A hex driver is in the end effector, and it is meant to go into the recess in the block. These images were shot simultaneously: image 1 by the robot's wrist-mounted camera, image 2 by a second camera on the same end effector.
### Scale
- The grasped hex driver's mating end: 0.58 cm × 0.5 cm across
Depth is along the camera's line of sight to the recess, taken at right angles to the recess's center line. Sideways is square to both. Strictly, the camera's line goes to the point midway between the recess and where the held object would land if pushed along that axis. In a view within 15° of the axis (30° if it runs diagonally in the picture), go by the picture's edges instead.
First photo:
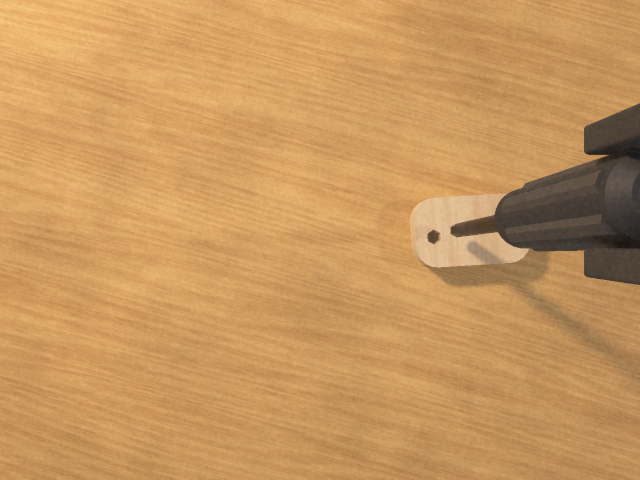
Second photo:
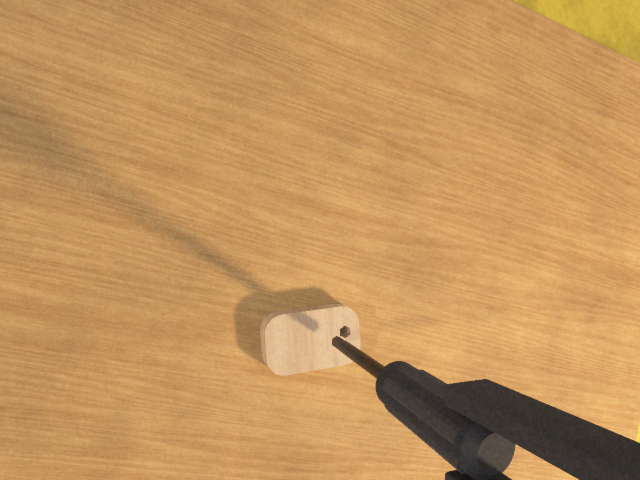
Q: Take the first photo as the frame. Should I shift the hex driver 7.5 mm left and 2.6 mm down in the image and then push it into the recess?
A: No. Turn the hex driver 4° counterclockwise, as seen from its rear end. Then make that move, and push it straight in.
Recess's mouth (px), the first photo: x=434, y=237
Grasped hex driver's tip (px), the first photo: x=456, y=230
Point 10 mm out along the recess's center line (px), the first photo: x=439, y=236
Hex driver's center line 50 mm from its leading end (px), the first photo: x=502, y=222
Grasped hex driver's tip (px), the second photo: x=336, y=341
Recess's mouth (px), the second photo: x=345, y=331
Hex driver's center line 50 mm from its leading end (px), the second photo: x=378, y=371
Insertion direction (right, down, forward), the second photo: [-0.33, -0.02, 0.94]
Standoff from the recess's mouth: 7.4 mm
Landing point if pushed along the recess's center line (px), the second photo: x=331, y=338
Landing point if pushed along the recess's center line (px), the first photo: x=451, y=230
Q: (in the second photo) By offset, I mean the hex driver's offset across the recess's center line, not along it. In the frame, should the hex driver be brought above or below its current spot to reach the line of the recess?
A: Above
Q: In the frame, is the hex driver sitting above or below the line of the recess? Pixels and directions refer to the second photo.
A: Below
